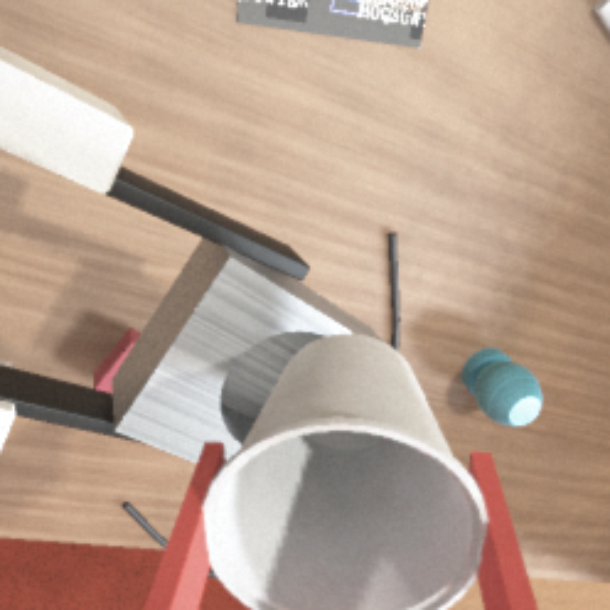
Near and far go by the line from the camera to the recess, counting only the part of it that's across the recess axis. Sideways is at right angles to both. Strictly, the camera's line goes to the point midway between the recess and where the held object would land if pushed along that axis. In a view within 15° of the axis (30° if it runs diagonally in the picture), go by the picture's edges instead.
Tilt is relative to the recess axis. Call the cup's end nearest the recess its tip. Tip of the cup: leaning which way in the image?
Right
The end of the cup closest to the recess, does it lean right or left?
It leans right.
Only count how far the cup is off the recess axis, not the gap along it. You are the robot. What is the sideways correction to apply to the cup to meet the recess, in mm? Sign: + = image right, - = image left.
-12.5 mm
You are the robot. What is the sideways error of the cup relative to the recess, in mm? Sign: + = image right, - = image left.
+12.5 mm
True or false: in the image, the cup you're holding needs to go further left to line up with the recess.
True
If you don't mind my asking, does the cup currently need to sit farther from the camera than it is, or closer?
farther
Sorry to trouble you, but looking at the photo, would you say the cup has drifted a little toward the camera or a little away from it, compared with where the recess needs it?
toward
